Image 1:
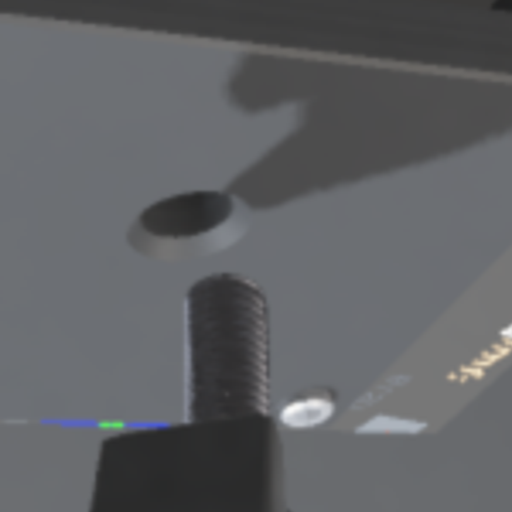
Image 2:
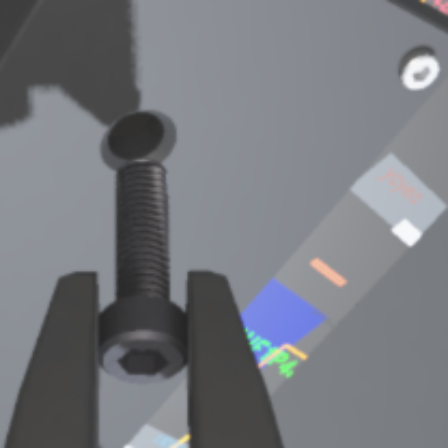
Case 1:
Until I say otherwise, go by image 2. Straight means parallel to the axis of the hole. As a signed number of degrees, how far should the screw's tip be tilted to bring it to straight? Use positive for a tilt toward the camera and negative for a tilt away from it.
-2°
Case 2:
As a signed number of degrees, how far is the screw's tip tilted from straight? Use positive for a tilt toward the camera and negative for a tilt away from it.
+2°
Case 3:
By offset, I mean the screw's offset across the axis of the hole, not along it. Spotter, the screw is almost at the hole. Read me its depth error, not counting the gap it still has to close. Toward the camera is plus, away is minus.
+2.2 mm
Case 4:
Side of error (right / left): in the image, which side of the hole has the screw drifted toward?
Left
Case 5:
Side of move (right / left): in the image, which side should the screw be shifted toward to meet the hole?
Right
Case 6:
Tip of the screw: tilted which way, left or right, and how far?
17° to the right
